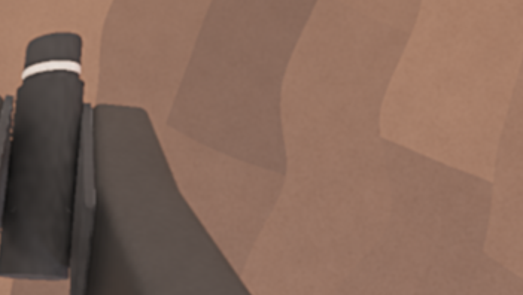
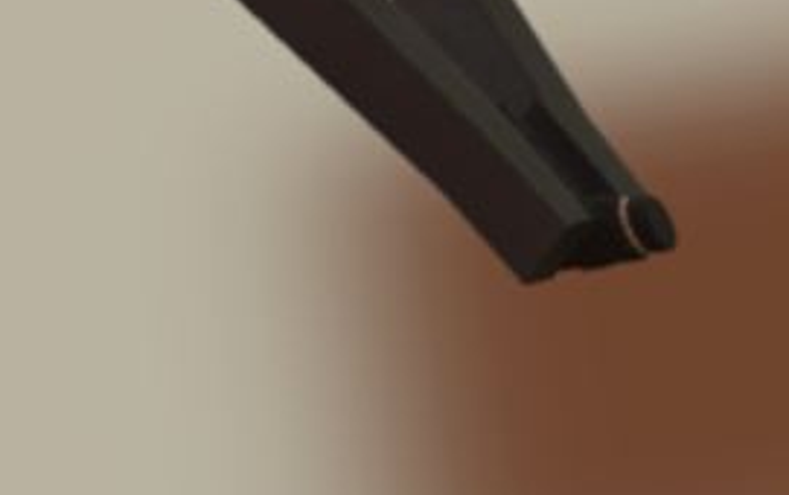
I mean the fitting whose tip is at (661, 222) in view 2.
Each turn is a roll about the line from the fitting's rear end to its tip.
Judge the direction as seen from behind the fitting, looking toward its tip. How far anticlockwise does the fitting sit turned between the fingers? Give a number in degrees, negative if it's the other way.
-32

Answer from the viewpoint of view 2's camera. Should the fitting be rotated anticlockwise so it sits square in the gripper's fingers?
No

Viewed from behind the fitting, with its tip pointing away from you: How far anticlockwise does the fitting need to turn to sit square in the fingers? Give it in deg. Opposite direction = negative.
32

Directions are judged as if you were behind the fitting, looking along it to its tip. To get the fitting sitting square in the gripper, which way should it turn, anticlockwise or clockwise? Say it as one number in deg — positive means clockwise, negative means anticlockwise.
-32
